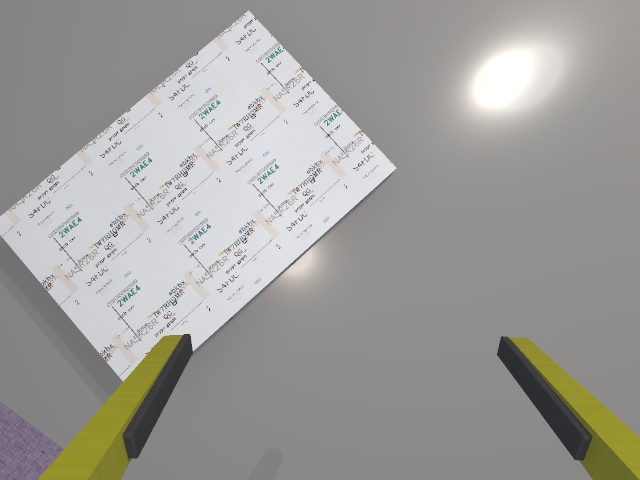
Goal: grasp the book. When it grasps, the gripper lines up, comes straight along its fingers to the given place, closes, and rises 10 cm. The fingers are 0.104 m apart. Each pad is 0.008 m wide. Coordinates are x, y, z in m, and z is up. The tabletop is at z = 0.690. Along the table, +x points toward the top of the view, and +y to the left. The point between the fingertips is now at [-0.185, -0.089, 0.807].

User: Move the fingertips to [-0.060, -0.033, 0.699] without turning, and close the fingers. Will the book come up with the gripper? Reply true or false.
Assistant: false

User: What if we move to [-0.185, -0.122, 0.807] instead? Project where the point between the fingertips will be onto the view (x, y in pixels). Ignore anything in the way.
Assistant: [443, 343]

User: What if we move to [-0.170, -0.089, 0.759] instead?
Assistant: [337, 290]

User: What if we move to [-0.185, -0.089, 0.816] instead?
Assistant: [348, 350]

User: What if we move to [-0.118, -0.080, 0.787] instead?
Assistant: [319, 168]

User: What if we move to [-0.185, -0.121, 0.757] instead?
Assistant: [402, 321]

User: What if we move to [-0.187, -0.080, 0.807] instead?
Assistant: [319, 350]

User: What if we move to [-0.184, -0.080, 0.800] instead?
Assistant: [319, 338]

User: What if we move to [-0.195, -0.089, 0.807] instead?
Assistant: [345, 375]
